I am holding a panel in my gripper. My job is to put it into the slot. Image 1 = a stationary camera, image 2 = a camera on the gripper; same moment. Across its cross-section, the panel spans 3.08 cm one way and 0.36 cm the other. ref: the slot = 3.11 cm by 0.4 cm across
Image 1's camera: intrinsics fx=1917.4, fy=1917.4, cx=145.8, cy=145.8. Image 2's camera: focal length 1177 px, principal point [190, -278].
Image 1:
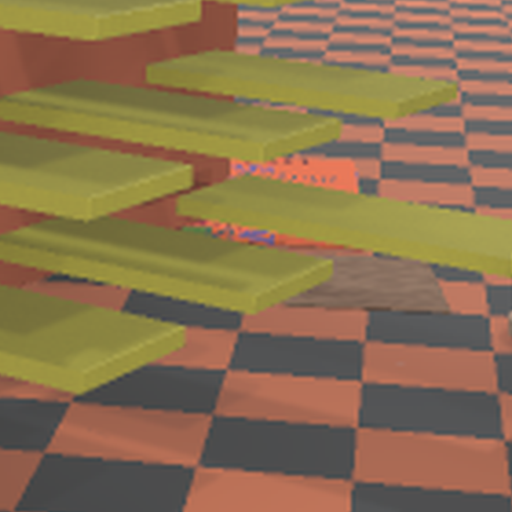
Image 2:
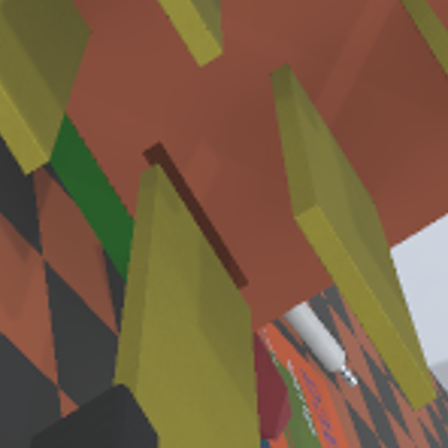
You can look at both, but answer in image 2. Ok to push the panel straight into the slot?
Yes. It's lined up and straight, so guide it straight in.
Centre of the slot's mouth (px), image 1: [177, 187]
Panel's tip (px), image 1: [211, 193]
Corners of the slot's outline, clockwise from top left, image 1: [140, 190], [212, 167], [212, 184], [139, 208]
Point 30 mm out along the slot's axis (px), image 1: [296, 208]
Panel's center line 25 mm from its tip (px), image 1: [312, 211]
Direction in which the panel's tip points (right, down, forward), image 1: [-0.85, -0.15, 0.51]
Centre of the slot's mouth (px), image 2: [195, 218]
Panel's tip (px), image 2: [195, 240]
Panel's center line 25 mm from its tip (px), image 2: [194, 317]
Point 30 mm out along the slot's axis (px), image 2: [194, 303]
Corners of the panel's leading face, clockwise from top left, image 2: [140, 173], [158, 162], [250, 308], [232, 319]
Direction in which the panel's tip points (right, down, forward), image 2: [0.01, -0.03, 1.00]
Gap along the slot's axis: 8.9 mm
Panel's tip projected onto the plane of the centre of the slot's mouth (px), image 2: [196, 218]
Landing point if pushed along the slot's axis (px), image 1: [177, 186]
